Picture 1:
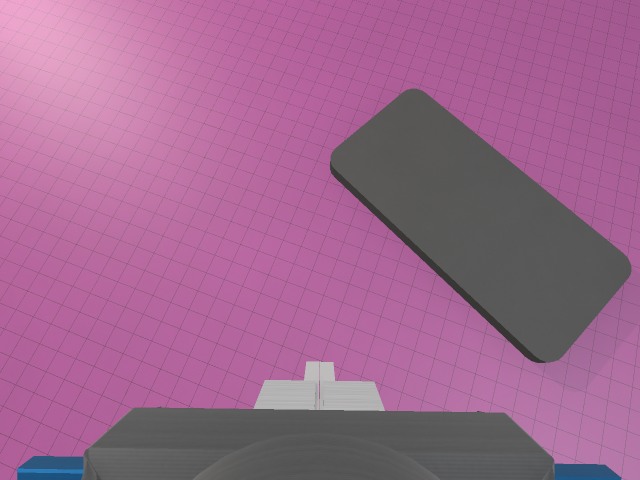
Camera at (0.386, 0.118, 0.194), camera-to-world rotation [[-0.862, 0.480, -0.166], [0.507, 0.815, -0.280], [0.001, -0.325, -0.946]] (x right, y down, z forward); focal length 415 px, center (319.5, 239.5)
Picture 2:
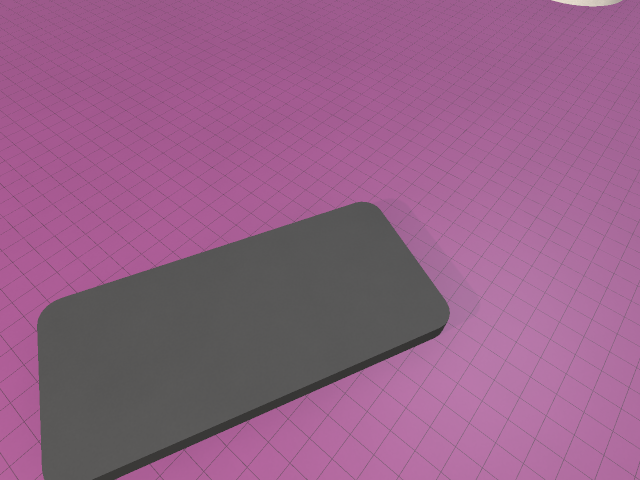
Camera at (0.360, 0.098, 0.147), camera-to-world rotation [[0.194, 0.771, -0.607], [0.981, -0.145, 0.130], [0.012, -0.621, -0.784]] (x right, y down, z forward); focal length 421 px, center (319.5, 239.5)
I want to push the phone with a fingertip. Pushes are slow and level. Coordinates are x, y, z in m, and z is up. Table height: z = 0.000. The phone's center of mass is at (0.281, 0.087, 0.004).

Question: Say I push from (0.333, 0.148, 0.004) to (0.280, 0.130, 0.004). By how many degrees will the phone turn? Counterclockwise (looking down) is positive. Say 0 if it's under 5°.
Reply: 21
